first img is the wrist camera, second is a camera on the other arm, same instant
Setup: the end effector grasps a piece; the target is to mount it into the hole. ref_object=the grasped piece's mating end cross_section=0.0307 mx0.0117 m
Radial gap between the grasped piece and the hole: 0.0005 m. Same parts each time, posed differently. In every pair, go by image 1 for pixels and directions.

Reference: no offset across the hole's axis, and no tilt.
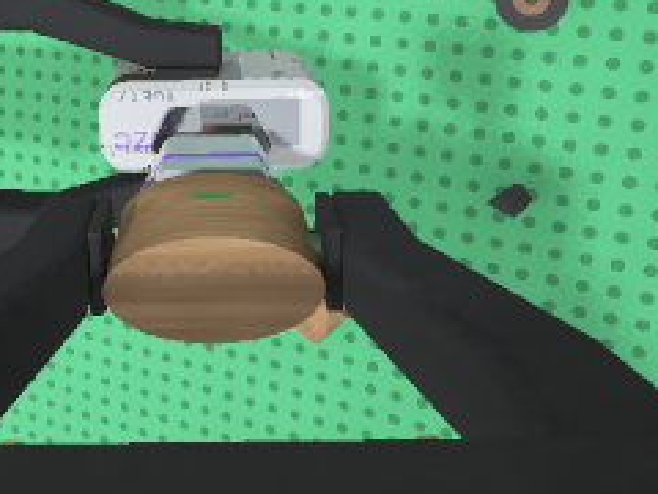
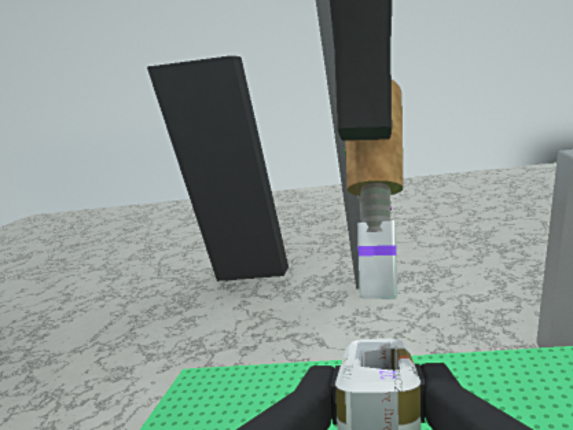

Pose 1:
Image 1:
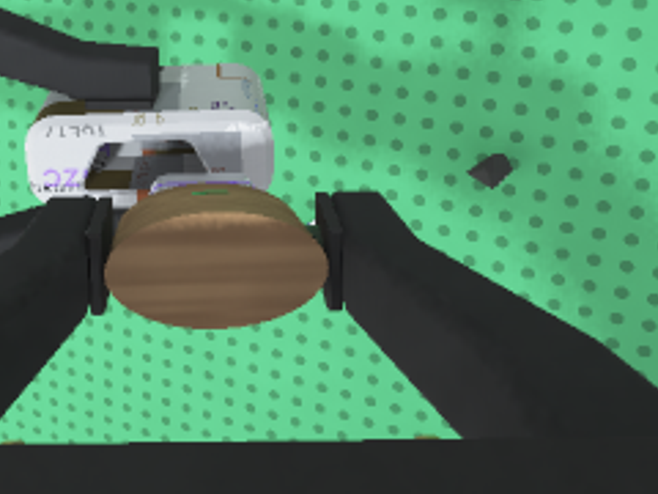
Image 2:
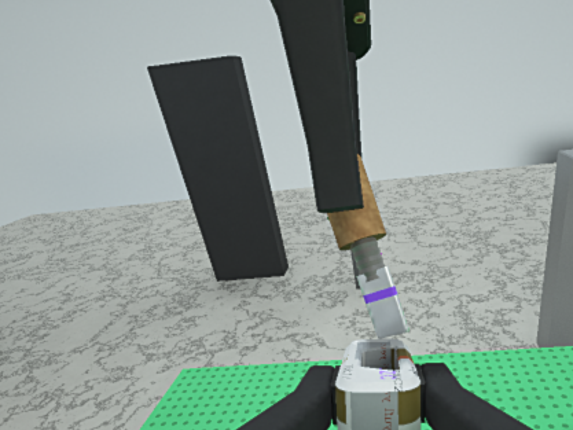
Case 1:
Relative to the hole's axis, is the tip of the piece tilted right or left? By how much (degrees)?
Left, 1°
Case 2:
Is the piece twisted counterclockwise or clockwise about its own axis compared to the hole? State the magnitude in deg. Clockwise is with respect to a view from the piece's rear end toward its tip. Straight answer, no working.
Clockwise, 1°
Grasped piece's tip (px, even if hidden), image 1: [201, 197]

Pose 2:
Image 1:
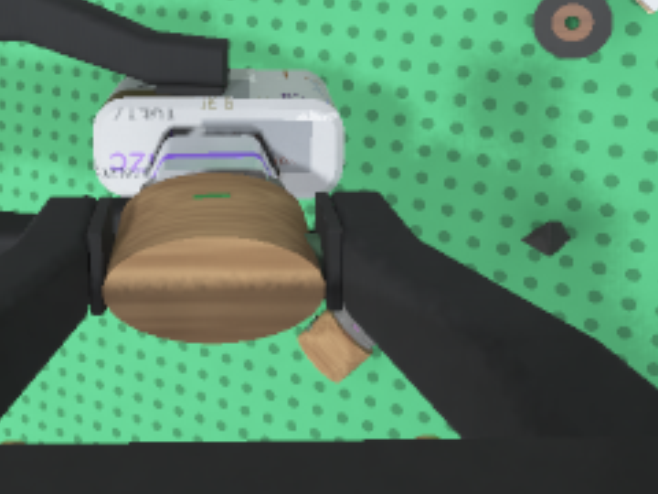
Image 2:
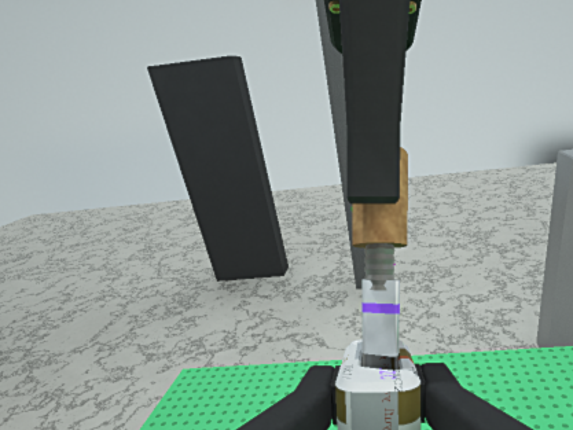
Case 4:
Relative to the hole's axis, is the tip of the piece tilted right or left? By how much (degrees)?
Left, 3°
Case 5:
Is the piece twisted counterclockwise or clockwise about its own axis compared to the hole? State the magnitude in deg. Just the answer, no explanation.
Counterclockwise, 1°
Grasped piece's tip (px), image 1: [211, 158]

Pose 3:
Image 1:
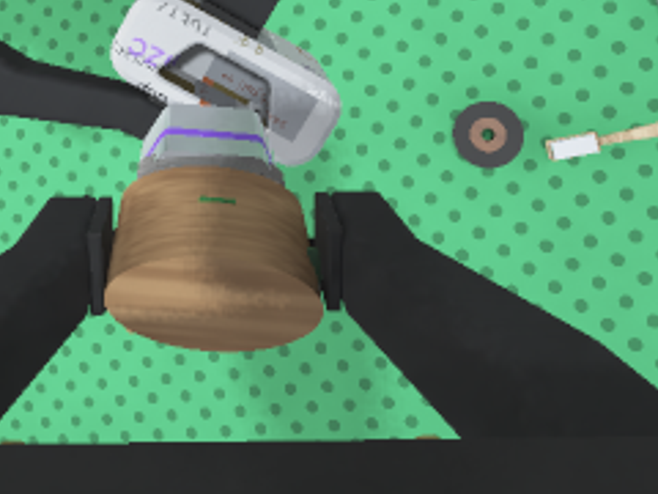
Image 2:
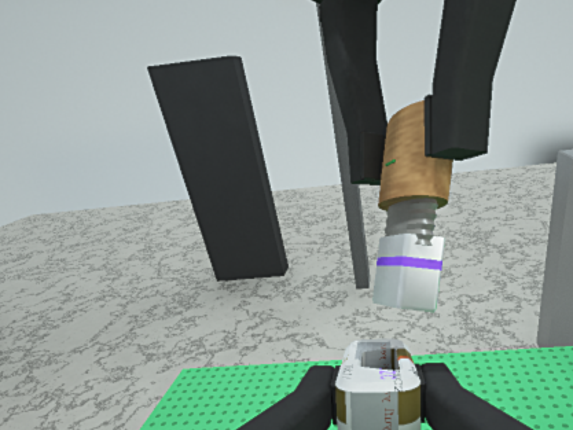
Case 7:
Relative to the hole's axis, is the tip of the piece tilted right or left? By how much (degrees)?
0°
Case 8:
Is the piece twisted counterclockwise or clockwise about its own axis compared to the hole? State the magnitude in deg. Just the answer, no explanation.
Counterclockwise, 24°
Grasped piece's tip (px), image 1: [210, 127]
